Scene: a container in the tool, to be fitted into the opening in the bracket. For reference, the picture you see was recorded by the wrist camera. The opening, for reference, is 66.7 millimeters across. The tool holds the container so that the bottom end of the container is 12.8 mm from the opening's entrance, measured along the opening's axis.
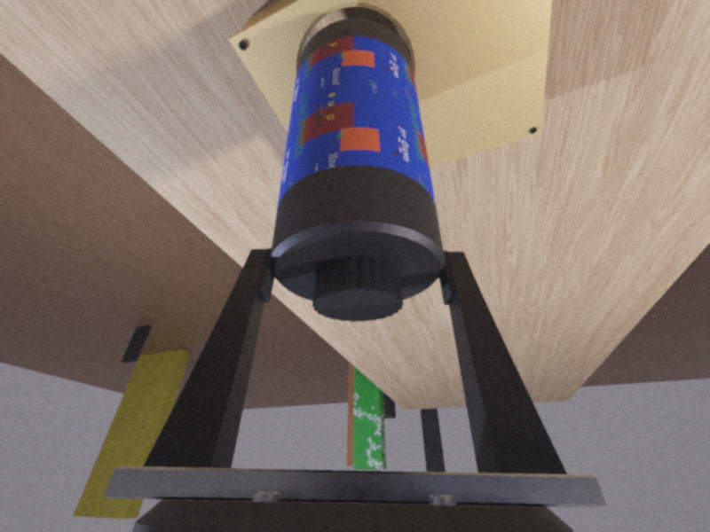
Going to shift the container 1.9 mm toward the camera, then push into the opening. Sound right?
Not yet. That move goes the wrong way. Tilt the container's tail end 7 degrees toward the camera, pivoting on its leading end. Shift the container 1.9 mm away from the camera. Then push it straight in.
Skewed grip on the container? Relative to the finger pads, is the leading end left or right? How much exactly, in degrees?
Left, 1 degree
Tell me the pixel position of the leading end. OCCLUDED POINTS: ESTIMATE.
(355, 83)
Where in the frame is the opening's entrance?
(355, 77)
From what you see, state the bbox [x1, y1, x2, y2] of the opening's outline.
[300, 7, 411, 128]
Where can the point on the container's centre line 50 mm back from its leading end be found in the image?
(355, 144)
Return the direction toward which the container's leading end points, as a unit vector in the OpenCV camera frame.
[-0.01, -0.88, 0.48]
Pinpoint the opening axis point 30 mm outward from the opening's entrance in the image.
(355, 102)
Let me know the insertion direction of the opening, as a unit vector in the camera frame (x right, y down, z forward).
[0.01, -0.82, 0.58]
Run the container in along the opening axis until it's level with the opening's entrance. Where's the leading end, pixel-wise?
(355, 73)
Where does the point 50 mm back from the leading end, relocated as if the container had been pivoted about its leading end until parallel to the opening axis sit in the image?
(353, 133)
